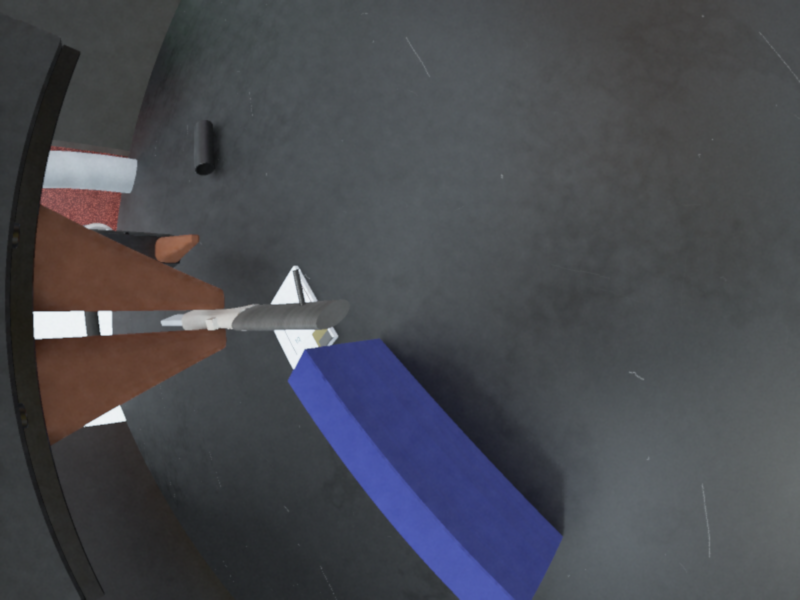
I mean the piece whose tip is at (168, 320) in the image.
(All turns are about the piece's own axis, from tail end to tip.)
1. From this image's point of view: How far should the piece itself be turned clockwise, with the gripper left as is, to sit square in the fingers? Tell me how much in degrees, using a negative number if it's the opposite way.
17

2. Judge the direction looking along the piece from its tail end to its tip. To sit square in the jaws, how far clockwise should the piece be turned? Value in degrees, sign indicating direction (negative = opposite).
17
